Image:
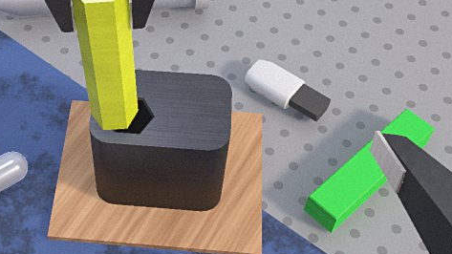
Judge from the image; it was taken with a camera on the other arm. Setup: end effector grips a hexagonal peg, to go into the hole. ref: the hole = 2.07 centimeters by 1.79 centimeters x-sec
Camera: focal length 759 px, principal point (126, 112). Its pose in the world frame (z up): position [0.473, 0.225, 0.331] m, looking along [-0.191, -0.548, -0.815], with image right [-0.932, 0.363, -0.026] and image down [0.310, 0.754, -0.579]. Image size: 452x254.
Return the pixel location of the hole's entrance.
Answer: (129, 114)
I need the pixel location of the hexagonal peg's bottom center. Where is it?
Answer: (114, 112)
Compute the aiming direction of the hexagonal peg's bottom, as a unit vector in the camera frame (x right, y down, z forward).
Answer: [0.06, 0.56, 0.83]
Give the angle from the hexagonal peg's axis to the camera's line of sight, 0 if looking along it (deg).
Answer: 34 deg
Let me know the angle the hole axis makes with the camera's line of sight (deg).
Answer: 35 deg
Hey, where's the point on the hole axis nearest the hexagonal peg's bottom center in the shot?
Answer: (128, 109)
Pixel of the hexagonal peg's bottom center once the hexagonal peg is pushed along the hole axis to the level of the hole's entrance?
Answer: (114, 117)
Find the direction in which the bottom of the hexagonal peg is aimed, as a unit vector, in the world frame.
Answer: [-0.04, -0.01, -1.00]
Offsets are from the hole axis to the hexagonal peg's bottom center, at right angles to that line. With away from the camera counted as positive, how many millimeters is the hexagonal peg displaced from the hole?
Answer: -1 mm
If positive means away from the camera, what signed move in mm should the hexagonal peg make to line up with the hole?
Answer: +1 mm
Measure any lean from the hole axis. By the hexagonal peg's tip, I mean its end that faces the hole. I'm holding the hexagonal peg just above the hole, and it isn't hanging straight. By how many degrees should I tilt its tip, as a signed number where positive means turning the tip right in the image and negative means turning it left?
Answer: -2°
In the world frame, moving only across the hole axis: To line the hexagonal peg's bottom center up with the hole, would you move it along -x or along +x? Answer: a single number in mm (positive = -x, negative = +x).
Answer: 6
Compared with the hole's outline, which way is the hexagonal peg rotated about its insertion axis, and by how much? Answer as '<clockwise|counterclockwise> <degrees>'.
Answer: counterclockwise 9
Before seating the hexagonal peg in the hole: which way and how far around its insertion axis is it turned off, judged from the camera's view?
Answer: counterclockwise 9°
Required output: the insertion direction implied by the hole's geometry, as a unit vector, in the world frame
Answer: [0.00, 0.00, -1.00]
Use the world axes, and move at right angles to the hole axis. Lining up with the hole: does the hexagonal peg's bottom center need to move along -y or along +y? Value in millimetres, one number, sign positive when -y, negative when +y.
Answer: -1
